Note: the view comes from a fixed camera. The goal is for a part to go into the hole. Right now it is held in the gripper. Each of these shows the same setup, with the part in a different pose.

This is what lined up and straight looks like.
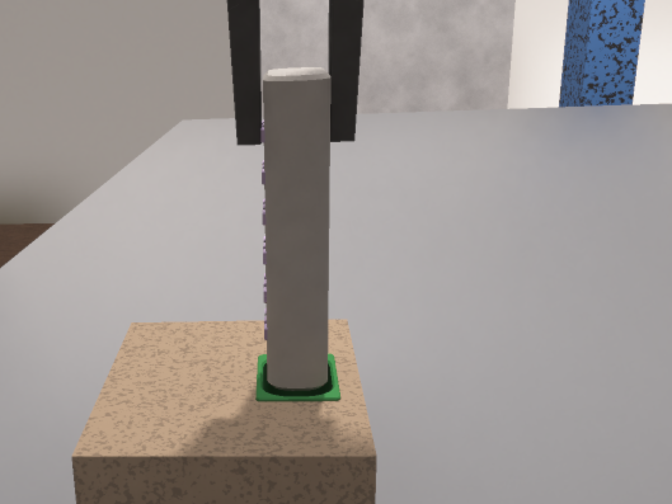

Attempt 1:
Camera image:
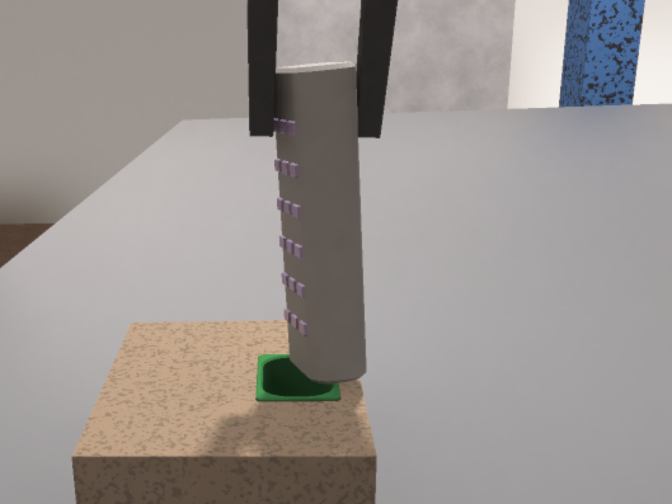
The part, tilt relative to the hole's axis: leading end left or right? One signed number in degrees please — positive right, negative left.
3.1
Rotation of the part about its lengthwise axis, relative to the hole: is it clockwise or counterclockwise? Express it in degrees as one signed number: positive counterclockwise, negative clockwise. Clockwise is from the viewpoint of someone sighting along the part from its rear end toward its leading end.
16.0
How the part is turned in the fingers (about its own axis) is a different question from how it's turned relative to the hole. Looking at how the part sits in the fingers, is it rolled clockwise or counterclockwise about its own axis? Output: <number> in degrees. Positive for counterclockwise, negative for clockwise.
15.8
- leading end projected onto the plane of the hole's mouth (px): (327, 374)
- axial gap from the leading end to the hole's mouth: 2.1 mm

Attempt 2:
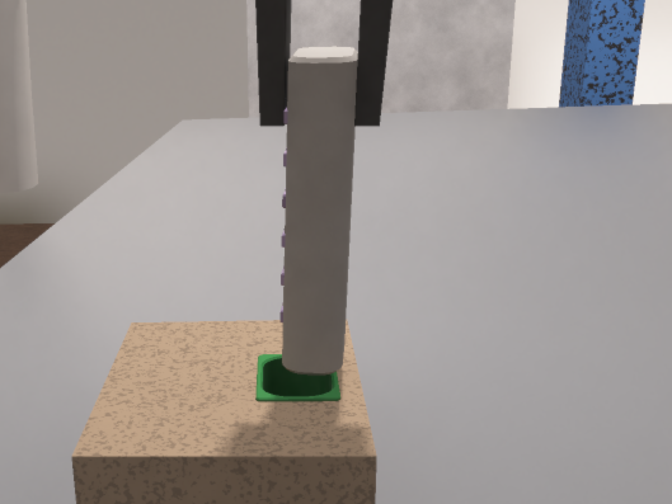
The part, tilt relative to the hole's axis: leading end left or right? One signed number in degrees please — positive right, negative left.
-1.6
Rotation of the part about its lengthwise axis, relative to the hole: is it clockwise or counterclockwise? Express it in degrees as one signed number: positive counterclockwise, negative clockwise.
-5.5
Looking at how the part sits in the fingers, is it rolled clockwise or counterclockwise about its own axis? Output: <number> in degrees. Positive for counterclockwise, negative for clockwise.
0.0
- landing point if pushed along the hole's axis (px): (313, 373)
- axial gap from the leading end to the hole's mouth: 5.8 mm

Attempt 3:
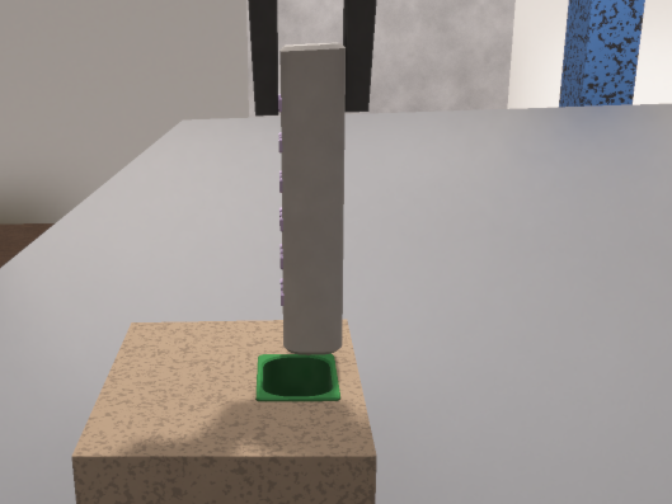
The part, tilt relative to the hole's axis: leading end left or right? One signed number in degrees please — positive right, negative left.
0.2
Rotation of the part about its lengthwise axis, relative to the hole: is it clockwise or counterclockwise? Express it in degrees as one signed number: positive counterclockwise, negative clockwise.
0.0
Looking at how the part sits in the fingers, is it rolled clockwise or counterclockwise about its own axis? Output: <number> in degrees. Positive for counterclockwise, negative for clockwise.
0.0
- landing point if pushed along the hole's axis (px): (311, 360)
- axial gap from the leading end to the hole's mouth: 7.1 mm

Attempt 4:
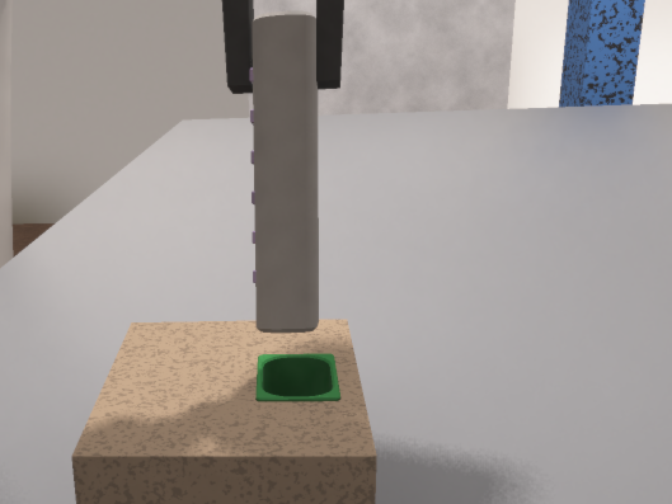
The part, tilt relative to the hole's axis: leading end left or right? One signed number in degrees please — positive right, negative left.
0.2
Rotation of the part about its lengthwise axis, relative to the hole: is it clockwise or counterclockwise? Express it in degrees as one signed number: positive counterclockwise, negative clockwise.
-3.5
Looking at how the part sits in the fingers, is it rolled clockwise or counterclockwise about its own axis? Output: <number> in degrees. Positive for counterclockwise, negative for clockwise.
0.0
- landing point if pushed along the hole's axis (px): (288, 374)
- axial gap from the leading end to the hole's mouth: 15.9 mm

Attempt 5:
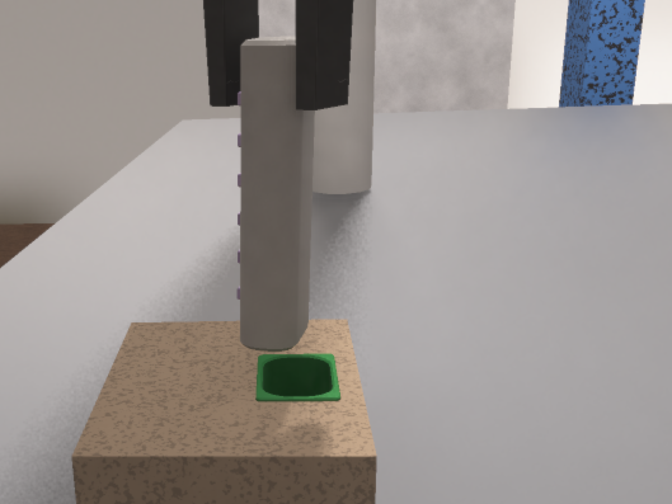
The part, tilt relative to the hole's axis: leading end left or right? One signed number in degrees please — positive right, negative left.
-1.5
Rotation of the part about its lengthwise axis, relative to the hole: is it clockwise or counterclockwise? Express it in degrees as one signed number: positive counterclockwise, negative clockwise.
-12.1
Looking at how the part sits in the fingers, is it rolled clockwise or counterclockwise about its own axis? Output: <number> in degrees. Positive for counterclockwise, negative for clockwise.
26.1
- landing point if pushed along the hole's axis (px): (275, 362)
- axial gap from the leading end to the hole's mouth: 9.4 mm

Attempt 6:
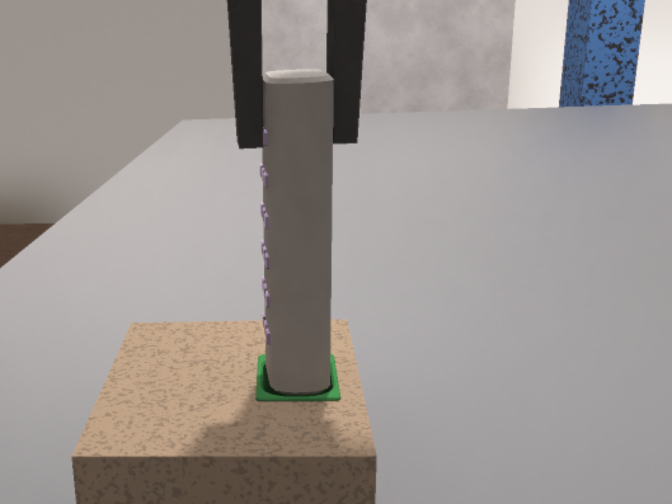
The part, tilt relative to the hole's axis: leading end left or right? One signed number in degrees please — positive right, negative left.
0.0
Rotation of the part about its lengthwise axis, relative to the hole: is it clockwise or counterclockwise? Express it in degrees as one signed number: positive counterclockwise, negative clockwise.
4.6
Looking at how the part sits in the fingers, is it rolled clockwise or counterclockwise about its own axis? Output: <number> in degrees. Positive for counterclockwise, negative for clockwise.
0.0
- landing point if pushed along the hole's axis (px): (297, 377)
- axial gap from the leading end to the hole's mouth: 0.2 mm

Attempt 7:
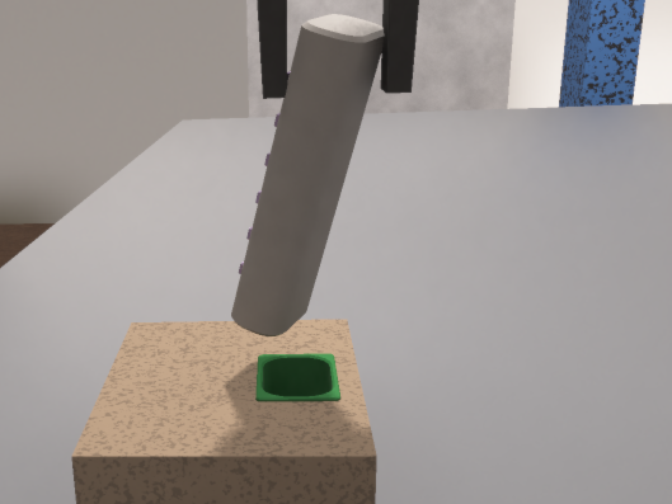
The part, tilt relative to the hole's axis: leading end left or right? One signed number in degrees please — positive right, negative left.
-14.2
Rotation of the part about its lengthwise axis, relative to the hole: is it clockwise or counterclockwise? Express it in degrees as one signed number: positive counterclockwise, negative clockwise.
-21.4
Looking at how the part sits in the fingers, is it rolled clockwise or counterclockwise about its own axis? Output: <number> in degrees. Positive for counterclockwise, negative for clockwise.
-22.5
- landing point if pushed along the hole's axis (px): (269, 362)
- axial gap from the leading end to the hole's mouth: 16.5 mm
